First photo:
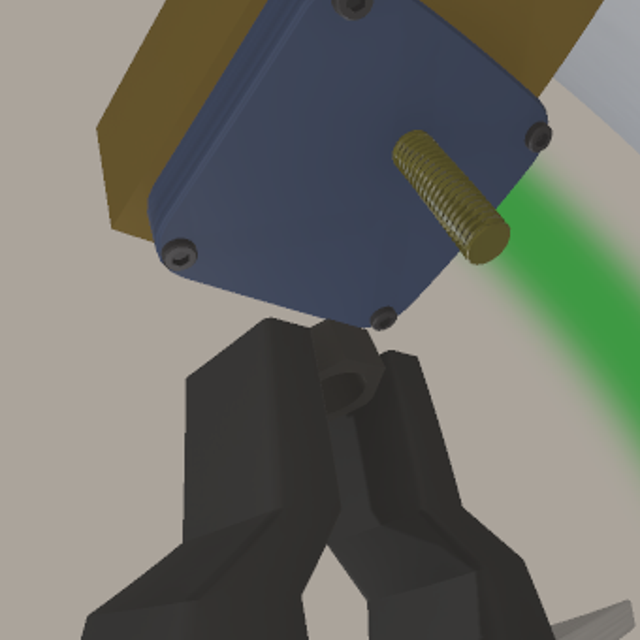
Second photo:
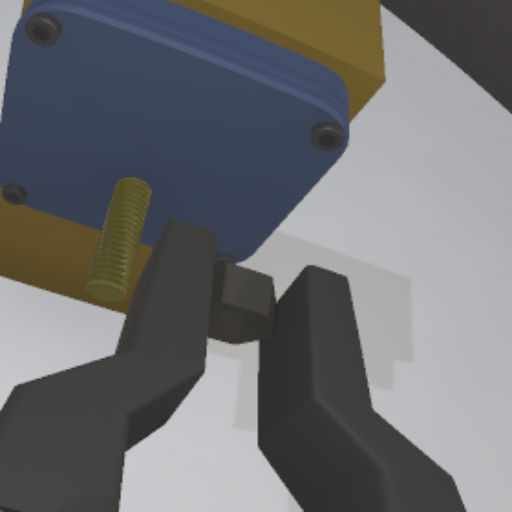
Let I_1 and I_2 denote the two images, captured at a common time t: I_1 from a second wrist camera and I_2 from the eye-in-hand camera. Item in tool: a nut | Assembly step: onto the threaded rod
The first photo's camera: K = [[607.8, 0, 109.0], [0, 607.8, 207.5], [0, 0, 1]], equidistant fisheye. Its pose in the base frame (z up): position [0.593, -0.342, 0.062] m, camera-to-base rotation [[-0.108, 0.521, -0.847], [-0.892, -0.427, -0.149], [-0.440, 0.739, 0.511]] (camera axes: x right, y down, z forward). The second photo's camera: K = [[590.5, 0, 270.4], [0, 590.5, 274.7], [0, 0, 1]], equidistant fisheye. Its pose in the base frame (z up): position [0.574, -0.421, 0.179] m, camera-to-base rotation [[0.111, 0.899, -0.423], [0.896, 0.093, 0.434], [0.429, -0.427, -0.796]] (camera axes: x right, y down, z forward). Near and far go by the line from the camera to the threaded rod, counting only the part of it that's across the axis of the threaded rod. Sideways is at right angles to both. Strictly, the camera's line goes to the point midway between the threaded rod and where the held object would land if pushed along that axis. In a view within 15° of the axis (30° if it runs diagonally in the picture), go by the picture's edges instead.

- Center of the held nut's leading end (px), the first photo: (317, 354)
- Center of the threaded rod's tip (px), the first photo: (489, 245)
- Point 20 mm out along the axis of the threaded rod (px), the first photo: (565, 352)
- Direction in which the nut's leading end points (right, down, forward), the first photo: [-0.09, -0.60, 0.79]
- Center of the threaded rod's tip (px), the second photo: (105, 292)
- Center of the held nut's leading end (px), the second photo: (234, 286)
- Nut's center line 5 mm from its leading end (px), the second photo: (230, 314)
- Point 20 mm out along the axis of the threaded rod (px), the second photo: (81, 393)
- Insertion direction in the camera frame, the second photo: [0.09, -0.86, 0.51]
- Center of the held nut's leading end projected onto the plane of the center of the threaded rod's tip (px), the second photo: (236, 265)
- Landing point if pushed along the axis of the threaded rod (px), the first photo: (308, 332)
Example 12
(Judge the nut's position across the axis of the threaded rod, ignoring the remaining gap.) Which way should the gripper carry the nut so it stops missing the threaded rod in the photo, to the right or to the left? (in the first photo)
It should carry it to the right.
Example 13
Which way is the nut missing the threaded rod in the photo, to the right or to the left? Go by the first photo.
It's missing it to the left.
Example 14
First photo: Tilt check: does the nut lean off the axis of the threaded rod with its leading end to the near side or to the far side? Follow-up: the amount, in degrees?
0°
